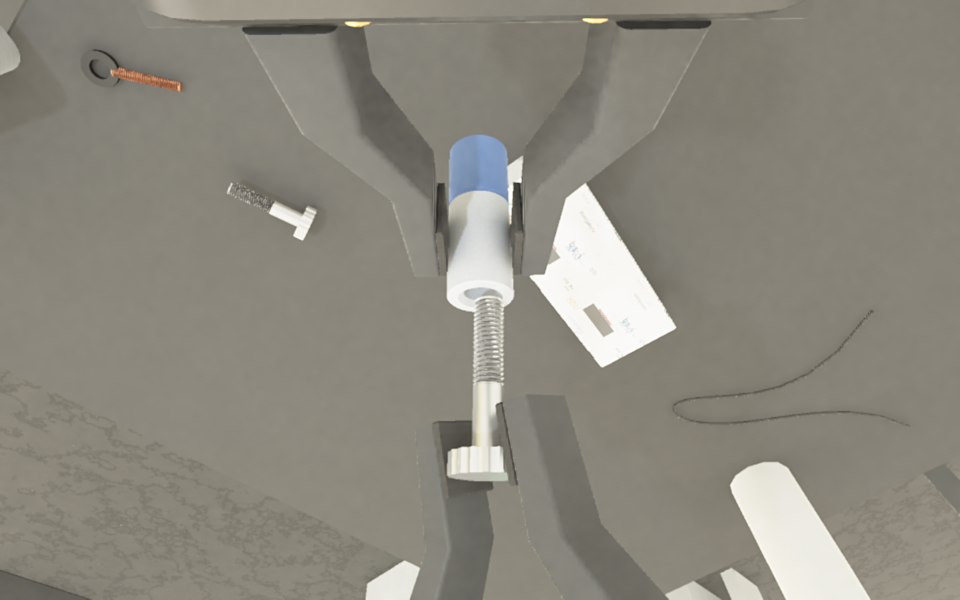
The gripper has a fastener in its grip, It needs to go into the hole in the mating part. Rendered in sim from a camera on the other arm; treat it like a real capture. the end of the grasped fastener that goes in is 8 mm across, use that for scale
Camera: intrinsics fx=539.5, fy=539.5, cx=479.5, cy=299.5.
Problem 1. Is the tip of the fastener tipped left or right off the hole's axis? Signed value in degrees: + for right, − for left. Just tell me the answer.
1.3

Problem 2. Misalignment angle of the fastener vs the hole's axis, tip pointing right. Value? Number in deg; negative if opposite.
1.3

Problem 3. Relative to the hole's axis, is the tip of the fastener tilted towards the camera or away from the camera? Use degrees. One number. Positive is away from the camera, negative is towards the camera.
-2.6

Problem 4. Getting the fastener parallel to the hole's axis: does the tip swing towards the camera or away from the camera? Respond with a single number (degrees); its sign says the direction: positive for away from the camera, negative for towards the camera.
2.6

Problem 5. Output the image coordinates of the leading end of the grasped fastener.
(488, 301)

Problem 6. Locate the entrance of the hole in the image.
(480, 297)

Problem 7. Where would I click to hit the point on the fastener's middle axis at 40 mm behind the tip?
(488, 453)

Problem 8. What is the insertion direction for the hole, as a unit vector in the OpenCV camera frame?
[-0.01, -0.89, 0.46]

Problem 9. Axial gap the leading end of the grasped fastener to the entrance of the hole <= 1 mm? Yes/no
yes

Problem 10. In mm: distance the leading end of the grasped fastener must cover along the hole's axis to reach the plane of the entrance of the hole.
0.3 mm

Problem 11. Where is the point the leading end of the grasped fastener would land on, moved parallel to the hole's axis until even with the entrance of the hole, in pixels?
(488, 300)
